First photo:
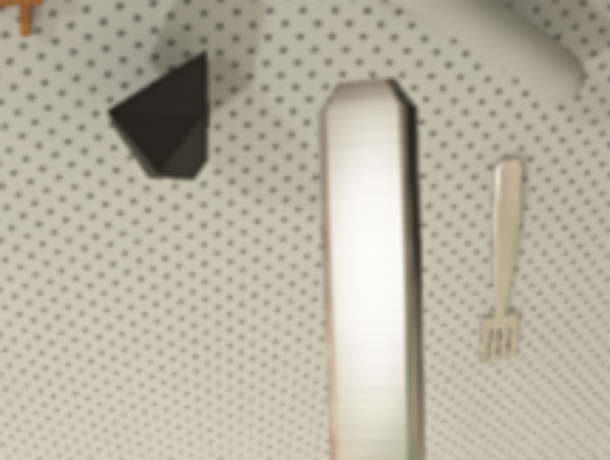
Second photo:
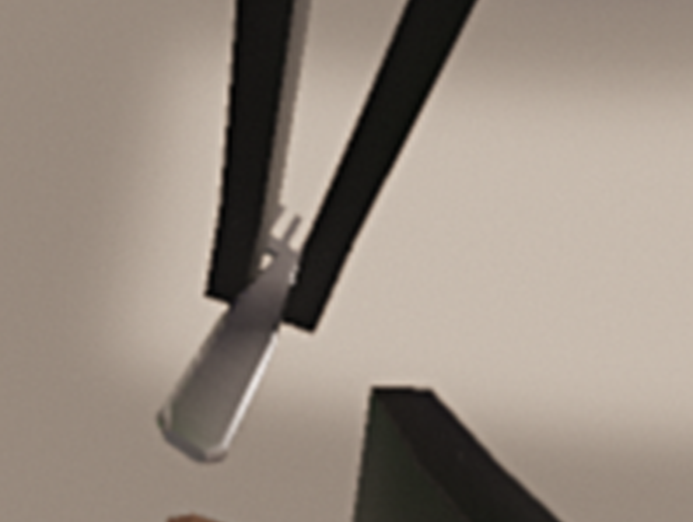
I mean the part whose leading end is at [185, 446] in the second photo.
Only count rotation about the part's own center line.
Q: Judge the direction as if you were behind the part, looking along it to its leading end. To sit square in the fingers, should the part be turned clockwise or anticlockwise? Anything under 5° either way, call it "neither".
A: Clockwise

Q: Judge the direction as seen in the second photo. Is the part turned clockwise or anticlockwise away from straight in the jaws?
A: Clockwise
